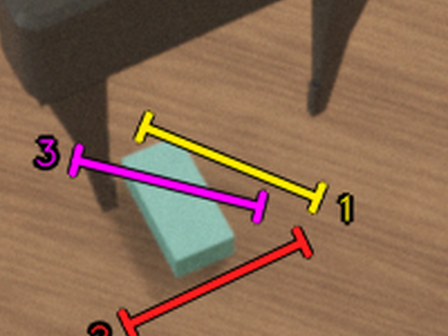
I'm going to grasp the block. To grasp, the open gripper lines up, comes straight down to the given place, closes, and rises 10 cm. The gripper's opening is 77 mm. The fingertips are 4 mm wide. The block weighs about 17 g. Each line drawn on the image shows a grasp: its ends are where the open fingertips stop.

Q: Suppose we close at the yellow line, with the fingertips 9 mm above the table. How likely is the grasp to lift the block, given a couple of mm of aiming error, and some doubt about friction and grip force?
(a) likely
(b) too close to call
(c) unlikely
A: c
